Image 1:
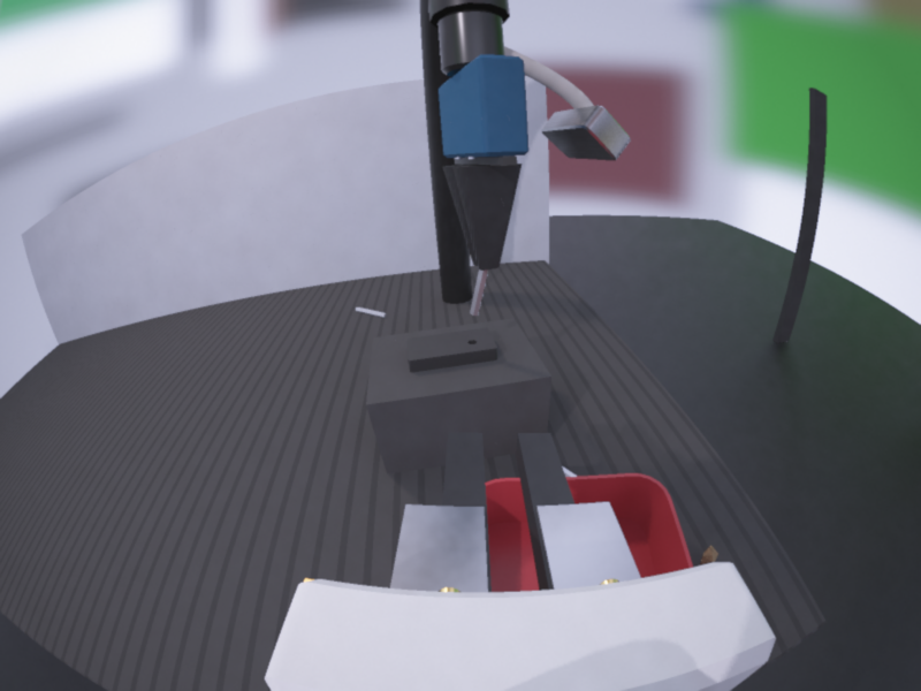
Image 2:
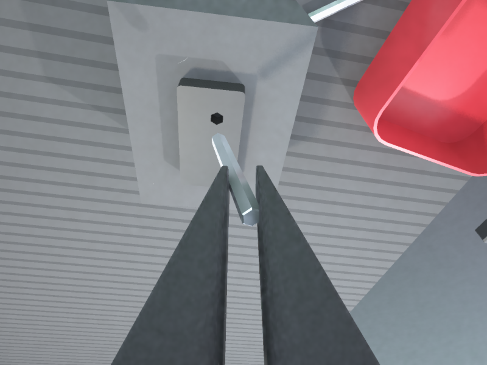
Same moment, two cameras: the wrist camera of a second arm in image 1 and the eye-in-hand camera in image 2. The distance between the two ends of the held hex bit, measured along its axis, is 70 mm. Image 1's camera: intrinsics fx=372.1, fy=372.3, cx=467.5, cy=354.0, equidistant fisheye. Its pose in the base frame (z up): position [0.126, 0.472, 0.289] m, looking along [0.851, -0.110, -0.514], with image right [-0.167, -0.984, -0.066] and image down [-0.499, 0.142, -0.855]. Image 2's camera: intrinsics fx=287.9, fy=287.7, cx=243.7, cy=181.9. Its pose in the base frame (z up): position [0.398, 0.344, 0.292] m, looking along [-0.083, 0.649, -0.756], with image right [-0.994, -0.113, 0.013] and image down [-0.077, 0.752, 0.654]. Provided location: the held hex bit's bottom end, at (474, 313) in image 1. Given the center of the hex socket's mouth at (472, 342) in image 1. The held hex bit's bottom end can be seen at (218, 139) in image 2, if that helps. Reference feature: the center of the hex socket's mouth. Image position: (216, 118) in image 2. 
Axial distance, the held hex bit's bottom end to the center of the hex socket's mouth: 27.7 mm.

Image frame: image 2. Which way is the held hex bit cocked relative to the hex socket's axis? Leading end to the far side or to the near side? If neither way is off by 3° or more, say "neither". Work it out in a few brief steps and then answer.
Leading end at (218, 139)
50 mm back along its center line: (238, 186)
If it were straight, that would be at (211, 206)
The difference has a component of 19.2 px to the near side
At about 1.83 px/mm, that's 19.2 / 1.83 = 10.5 mm
Its back end leans asin(10.5 / 50) = 12° that way, so its leading end points to the far side
Answer: Far side

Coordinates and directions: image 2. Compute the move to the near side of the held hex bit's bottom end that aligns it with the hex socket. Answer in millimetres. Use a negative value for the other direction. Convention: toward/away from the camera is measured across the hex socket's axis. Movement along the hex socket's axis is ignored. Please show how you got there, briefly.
Image 2: leading end at (218, 139), hex socket at (216, 118)
Image 1: leading end at (474, 313), hex socket at (472, 342)
Let g be the gap along the axis, d the offset away from image 2's camera, and s the offset to the right in image 2
s ≈ 2.1 mm
In image 2 it looks 10.6 mm out along the axis: 0.48 g + 0.88 d - 0.01 s = 10.6
In image 1 it looks 23.3 mm out along the axis: 0.87 g - 0.05 d - 0.48 s = 23.3
Solving: g = 27.8 mm, d = -3.1 mm
Answer: -3.1

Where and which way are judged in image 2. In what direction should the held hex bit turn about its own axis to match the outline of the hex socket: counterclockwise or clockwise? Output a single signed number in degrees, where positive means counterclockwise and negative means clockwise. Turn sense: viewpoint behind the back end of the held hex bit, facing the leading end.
-7

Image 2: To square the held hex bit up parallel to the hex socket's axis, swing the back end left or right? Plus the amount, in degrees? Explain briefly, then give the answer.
Leading end at (218, 139)
50 mm back along its center line: (238, 186)
If it were straight, that would be at (211, 206)
The difference has a component of 24.3 px right
At about 2.53 px/mm, that's 24.3 / 2.53 = 9.6 mm
Its back end leans asin(9.6 / 50) = 11° that way, so its leading end points left
Answer: 11° left

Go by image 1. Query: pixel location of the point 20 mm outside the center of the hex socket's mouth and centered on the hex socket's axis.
(470, 321)

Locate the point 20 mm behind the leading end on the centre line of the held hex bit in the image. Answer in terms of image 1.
(478, 293)

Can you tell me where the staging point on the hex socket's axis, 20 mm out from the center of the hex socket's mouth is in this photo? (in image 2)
(214, 136)

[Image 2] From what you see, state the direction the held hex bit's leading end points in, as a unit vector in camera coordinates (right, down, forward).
[-0.23, -0.49, 0.84]

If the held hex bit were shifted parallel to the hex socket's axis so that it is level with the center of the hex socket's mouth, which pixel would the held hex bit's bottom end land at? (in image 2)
(220, 114)

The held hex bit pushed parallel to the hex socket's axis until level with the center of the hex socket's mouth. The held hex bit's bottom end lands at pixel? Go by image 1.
(476, 342)
